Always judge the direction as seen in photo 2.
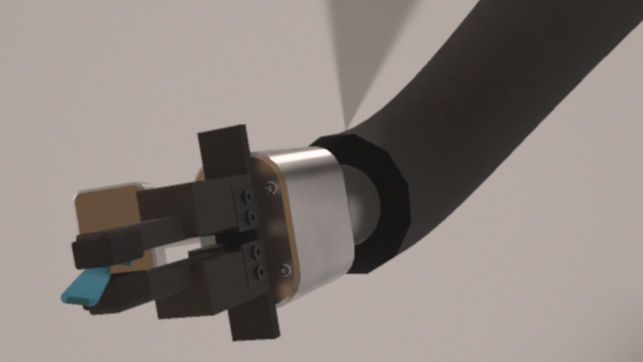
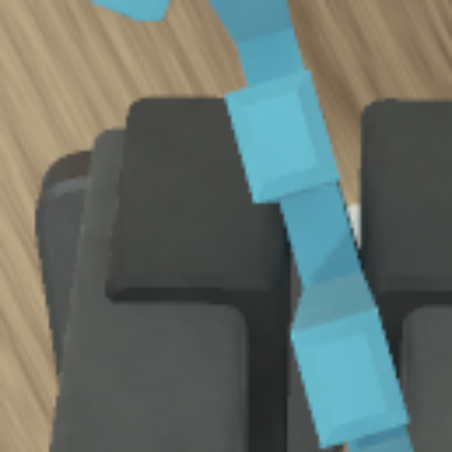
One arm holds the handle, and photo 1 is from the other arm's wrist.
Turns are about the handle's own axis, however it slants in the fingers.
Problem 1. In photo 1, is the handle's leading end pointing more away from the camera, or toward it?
toward
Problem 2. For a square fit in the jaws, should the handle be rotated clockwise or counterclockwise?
clockwise
